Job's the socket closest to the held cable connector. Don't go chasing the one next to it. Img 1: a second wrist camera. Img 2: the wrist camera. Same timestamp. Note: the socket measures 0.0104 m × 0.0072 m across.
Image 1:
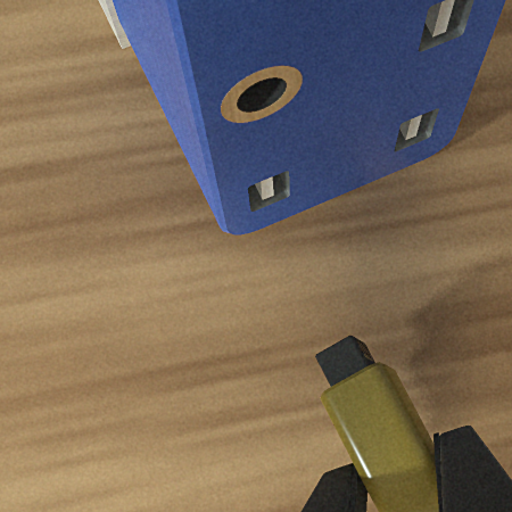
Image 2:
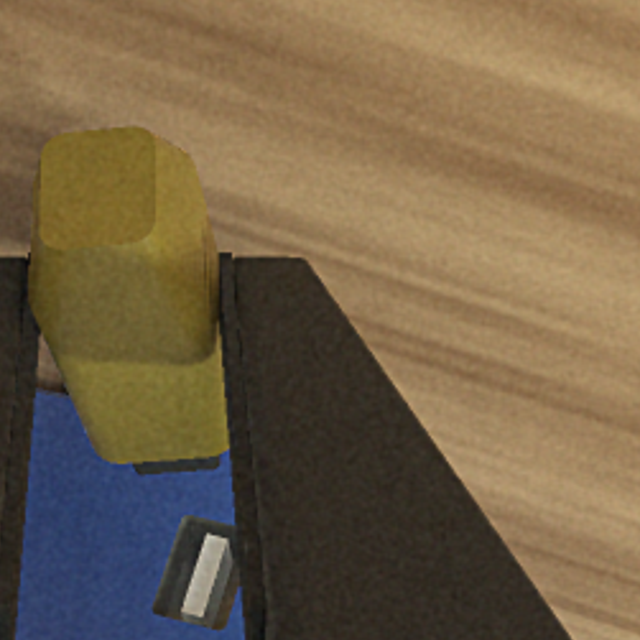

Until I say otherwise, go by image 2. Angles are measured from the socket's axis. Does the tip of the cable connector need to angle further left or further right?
Further left
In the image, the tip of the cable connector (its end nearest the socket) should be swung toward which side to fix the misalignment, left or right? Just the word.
left
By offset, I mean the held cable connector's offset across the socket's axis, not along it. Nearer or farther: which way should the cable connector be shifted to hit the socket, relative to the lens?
Nearer
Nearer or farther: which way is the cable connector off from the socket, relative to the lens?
Farther
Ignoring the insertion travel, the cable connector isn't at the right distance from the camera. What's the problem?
It's too far from the camera.
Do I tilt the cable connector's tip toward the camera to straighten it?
Yes.
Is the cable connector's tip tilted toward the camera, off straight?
No.
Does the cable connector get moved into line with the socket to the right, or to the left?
left
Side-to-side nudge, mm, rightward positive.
-1 mm
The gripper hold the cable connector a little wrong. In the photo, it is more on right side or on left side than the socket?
Right side
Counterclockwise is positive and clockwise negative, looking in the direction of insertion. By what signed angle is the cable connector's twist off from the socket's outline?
+18°
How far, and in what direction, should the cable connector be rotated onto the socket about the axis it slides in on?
18 degrees clockwise
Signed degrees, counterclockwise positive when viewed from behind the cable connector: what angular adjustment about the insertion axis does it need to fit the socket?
-18
